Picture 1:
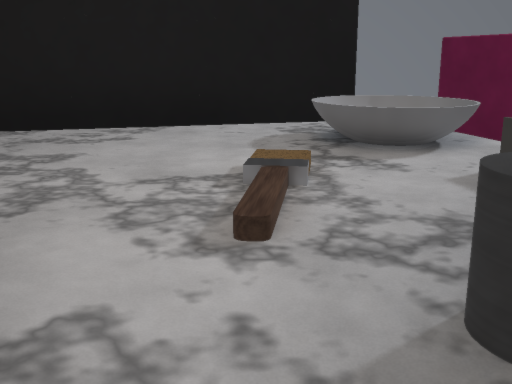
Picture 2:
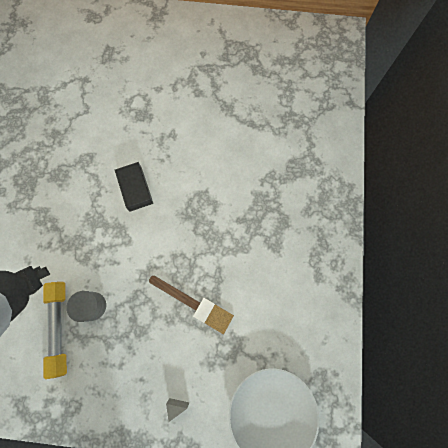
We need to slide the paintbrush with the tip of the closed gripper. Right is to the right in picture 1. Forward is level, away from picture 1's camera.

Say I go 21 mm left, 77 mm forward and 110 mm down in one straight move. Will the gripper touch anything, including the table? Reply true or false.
false
